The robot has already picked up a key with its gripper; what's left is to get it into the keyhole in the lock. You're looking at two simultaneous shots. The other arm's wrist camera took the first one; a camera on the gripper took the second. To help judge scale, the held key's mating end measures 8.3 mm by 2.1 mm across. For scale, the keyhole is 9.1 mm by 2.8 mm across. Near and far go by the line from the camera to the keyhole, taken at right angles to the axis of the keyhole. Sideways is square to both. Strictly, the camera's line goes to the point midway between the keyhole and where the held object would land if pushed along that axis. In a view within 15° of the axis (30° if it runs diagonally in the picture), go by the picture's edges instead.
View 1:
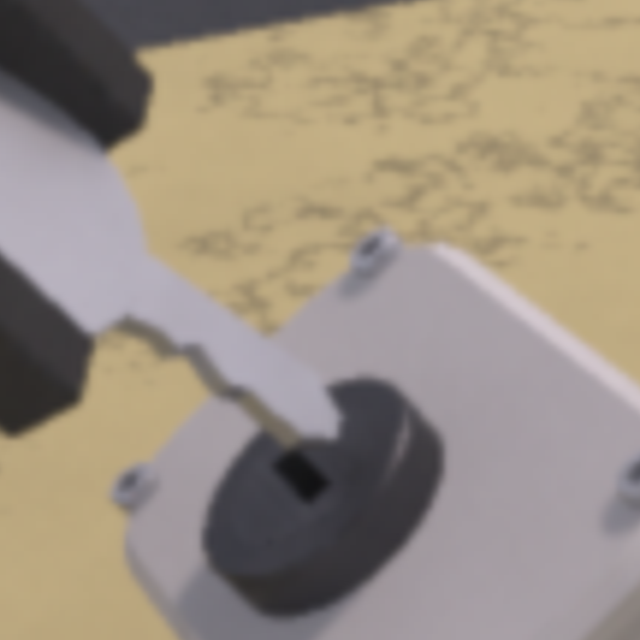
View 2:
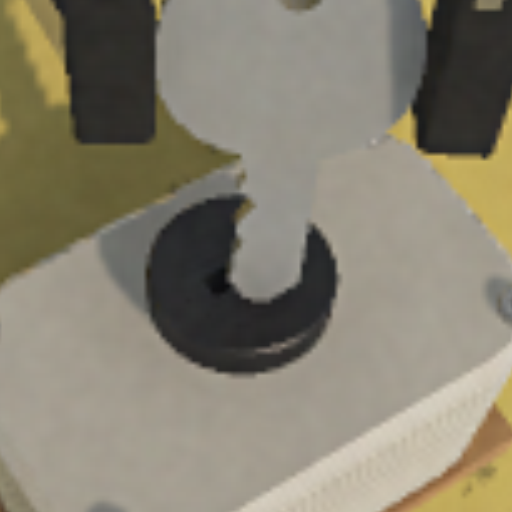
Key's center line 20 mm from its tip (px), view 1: (134, 296)
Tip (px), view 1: (330, 434)
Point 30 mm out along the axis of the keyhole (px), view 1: (61, 229)
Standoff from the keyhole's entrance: 1 mm
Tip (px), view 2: (256, 293)
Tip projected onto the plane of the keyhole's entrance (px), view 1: (340, 445)
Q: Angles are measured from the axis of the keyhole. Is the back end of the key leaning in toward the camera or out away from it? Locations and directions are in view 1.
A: away
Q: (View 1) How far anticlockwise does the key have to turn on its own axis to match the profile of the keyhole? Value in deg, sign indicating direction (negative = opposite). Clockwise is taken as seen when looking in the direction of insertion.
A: +34
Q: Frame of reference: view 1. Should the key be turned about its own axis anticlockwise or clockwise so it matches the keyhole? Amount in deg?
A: 34° anticlockwise
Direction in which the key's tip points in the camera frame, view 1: [0.75, 0.50, 0.42]
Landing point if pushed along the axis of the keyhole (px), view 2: (255, 299)
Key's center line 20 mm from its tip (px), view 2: (275, 153)
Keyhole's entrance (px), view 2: (242, 269)
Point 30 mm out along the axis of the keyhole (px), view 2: (263, 101)
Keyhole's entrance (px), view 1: (300, 475)
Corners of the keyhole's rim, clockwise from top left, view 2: (201, 278), (269, 243), (283, 261), (215, 297)
